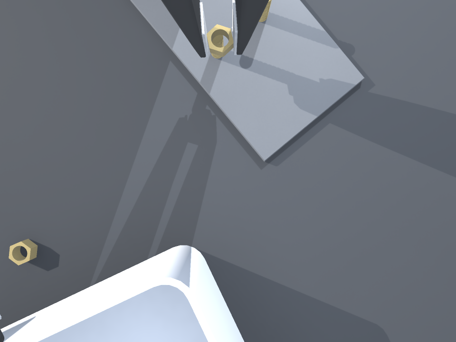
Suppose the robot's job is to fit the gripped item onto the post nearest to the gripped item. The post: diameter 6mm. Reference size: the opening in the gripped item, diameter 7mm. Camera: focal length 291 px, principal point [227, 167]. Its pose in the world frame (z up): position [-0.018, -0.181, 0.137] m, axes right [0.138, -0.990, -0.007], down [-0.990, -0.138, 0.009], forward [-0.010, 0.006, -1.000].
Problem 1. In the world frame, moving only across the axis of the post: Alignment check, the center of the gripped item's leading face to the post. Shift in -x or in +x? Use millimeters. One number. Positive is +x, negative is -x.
2
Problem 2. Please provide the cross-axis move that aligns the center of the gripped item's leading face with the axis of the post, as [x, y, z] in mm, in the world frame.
[2.5, 2.2, 0.0]
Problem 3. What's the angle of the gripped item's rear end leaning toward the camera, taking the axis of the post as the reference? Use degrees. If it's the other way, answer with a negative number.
1
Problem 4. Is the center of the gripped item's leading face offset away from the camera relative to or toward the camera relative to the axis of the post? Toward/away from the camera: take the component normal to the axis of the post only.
toward
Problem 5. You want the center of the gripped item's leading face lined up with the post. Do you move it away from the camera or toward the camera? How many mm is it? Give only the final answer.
away, 3 mm
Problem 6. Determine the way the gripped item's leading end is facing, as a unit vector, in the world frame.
[0.01, 0.01, -1.00]
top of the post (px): [215, 37]
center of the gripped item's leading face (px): [220, 43]
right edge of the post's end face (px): [223, 36]
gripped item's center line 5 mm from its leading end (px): [220, 38]
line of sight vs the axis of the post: 24°
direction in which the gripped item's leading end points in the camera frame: [0.00, -0.02, 1.00]
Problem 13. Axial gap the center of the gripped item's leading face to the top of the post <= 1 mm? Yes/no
yes
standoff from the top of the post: 0 mm
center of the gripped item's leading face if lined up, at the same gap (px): [215, 36]
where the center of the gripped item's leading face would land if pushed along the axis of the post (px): [220, 43]
